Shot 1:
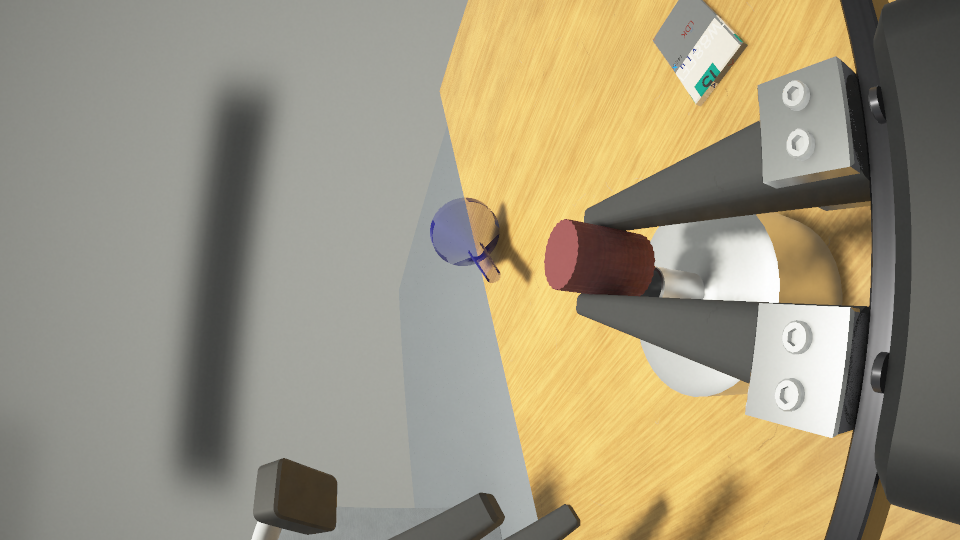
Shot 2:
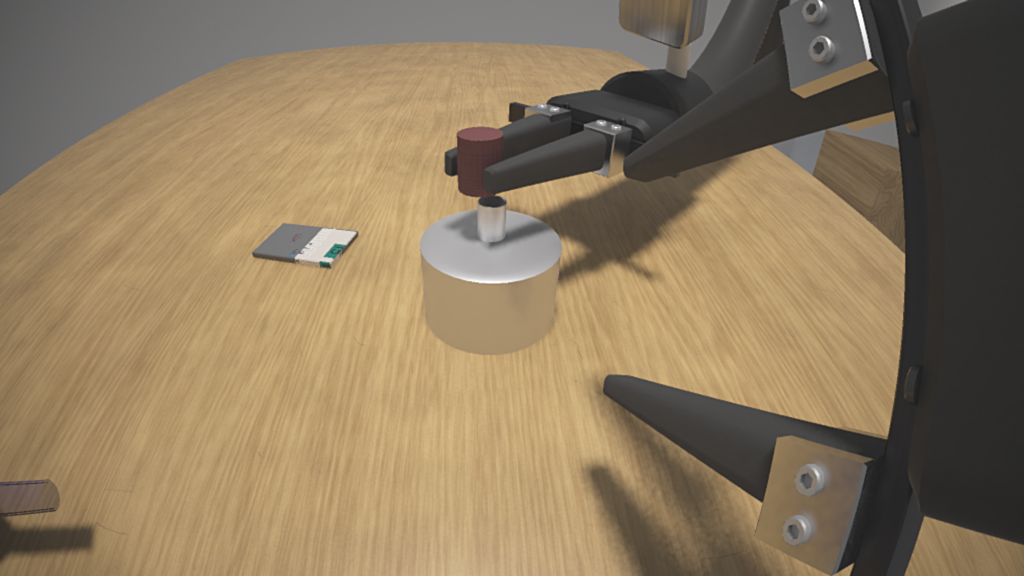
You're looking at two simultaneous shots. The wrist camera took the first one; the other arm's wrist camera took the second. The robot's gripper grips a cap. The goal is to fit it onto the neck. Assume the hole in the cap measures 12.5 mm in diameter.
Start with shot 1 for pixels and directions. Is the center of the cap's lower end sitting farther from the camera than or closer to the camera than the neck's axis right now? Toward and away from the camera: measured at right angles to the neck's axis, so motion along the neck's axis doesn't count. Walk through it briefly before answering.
Shot 1: leading end at x=634, y=266, neck at x=650, y=287
Shot 2: leading end at x=480, y=188, neck at x=492, y=201
Let g be the gap along the axis, d the offset away from shot 1's camera, and s the offset downward in shot 1
s ≈ -4.9 mm
In shot 1 it looks 5.0 mm out along the axis: 0.77 g + 0.64 d + 0.02 s = 5.0
In shot 2 it looks 5.1 mm out along the axis: 0.9 g - 0.29 d - 0.33 s = 5.1
Solving: g = 4.6 mm, d = 2.4 mm
Answer: farther
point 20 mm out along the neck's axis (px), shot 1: x=589, y=279
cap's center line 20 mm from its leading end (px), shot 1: x=571, y=256
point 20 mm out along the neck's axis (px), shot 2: x=493, y=154
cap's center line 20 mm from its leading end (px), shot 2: x=480, y=141
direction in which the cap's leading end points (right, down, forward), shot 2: [-0.03, 0.80, 0.60]
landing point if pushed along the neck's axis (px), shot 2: x=479, y=198
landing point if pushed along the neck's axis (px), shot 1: x=647, y=268
